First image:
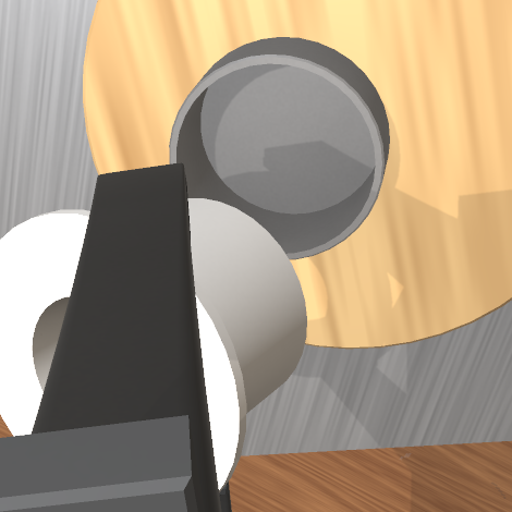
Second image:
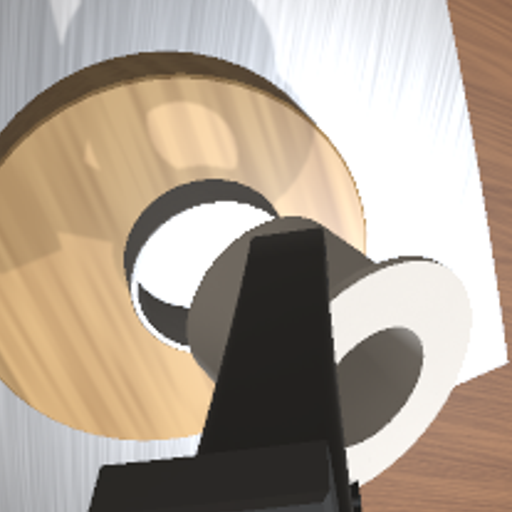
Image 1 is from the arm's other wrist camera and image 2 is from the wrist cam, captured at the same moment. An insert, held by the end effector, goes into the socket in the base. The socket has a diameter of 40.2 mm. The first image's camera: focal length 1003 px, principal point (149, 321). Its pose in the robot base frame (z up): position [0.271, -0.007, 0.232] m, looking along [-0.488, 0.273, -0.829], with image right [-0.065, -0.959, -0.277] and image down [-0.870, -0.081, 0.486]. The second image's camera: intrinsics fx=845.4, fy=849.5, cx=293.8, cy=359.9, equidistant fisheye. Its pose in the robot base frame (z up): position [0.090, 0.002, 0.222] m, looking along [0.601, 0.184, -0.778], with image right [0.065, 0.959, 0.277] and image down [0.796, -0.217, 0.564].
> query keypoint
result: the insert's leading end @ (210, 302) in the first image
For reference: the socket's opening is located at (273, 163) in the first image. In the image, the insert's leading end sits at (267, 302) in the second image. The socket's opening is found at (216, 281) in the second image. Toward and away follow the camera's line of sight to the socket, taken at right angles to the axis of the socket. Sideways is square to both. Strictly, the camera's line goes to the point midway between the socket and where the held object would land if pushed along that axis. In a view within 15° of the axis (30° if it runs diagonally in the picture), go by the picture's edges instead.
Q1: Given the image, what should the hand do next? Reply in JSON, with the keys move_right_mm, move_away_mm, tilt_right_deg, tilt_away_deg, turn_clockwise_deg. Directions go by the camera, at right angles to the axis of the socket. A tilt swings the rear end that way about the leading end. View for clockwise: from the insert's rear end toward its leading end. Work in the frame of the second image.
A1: {"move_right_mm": -8.6, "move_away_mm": 11.9, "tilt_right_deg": -18, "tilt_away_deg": -10, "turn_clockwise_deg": 0}
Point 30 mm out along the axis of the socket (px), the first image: (243, 224)
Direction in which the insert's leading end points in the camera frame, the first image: [0.59, -0.36, 0.73]
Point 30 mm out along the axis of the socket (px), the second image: (244, 348)
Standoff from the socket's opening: 35 mm
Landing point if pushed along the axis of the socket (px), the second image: (231, 228)
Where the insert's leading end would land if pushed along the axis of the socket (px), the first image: (248, 224)
